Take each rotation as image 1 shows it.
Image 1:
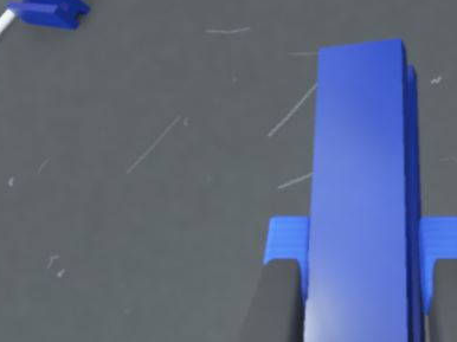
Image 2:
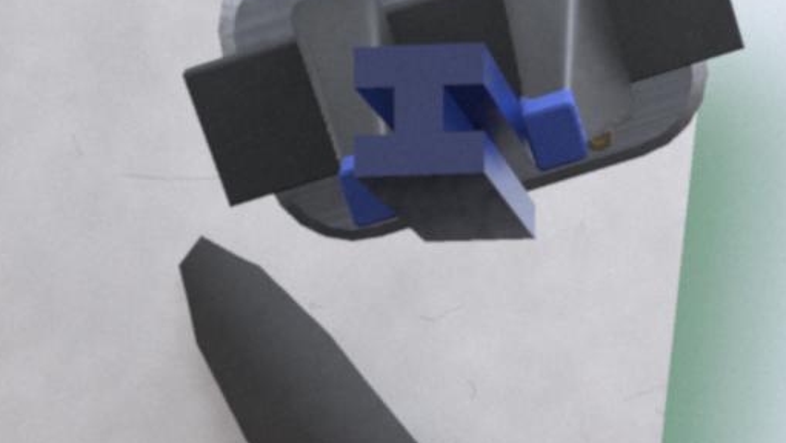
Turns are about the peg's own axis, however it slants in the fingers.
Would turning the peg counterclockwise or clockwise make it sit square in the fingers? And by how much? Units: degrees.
Clockwise, 16°
